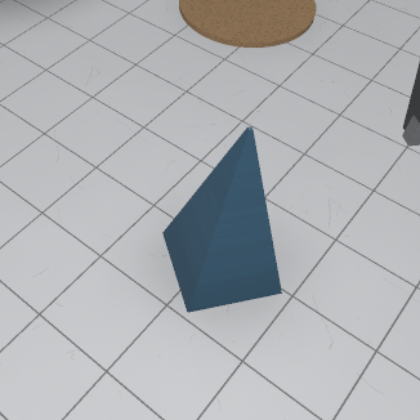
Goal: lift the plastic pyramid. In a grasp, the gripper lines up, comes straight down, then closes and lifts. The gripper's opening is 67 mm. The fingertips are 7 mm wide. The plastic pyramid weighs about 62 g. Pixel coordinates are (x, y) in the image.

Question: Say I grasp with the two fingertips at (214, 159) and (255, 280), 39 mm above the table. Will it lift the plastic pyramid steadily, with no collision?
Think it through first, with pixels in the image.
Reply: Way in: clear.
The fingers overlap it by 52 mm from their tips.
Width at the pads: 27 mm
Once gripped, the pads press on it about 15° from head-on.
Weight: about 62 g
Center of mass: (226, 234), 1 mm horizontally from the middle of where it's gripped
The pads can hold that.
Answer: Yes
